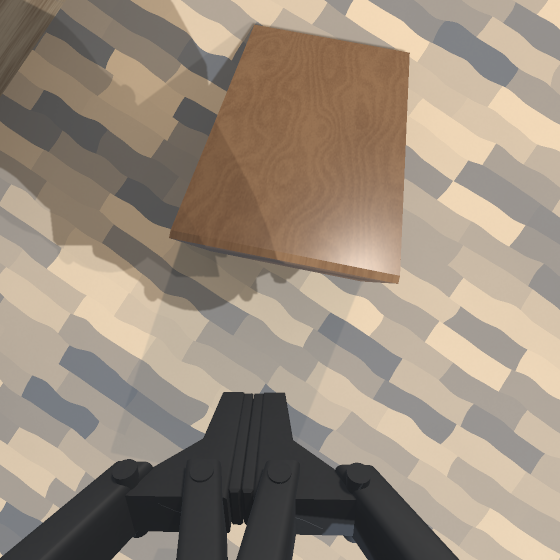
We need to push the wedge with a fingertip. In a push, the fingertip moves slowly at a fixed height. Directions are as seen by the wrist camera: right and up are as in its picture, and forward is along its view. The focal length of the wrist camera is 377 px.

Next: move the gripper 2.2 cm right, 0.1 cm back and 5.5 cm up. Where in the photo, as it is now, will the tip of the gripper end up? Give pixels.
[339, 197]

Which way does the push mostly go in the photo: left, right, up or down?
up

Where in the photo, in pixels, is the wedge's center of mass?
[302, 176]

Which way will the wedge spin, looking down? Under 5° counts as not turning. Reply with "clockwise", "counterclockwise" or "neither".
counterclockwise
